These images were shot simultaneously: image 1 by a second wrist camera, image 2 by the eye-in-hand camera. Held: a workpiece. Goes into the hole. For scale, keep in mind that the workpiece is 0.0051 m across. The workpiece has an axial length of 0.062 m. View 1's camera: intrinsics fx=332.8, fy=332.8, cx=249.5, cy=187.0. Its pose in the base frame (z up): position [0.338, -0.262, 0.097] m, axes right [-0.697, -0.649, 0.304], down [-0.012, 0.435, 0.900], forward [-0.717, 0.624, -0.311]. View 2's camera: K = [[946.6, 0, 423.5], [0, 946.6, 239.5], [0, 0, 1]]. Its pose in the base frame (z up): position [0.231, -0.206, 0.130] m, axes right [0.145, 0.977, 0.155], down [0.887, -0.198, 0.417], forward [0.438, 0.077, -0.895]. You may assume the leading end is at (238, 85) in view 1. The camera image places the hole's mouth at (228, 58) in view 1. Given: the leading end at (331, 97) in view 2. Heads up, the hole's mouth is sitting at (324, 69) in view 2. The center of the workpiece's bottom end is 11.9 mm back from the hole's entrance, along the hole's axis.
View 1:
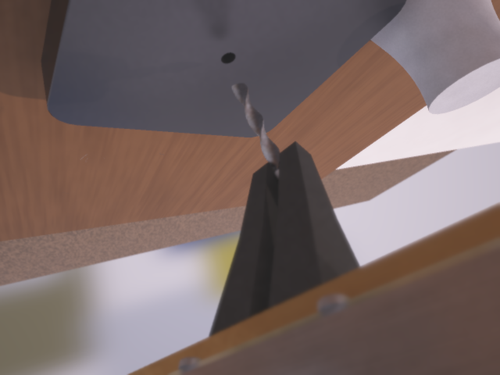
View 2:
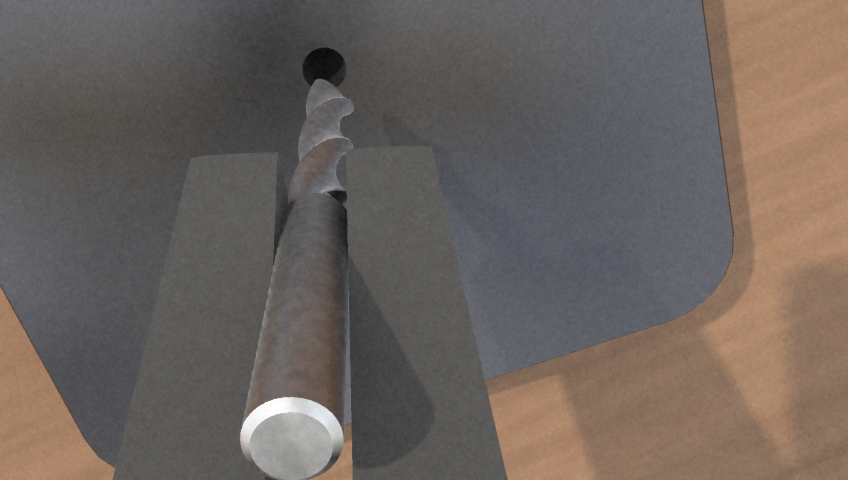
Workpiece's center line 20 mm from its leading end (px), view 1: (261, 132)
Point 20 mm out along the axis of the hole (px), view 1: (245, 105)
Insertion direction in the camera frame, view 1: [-0.30, -0.90, 0.31]
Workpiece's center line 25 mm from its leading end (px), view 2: (321, 179)
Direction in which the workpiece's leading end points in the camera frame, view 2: [-0.06, -0.41, 0.91]
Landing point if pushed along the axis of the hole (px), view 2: (324, 69)
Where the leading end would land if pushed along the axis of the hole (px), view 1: (228, 58)
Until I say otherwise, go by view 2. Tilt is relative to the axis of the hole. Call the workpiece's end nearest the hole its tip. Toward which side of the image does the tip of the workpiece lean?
Right
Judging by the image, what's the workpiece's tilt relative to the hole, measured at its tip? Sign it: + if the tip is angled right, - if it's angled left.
6°
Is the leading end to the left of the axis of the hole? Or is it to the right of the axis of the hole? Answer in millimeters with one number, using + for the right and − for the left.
0.0
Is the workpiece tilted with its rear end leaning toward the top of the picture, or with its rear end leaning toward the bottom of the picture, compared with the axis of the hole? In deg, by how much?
Up, 1°
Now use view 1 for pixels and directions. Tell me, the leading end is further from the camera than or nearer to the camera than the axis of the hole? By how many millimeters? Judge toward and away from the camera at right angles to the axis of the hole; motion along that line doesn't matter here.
0.0 mm
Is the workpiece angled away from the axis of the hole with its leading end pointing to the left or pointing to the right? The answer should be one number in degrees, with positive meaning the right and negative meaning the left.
-5
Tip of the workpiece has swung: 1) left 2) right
1
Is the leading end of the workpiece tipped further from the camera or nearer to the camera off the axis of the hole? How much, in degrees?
Further, 2°
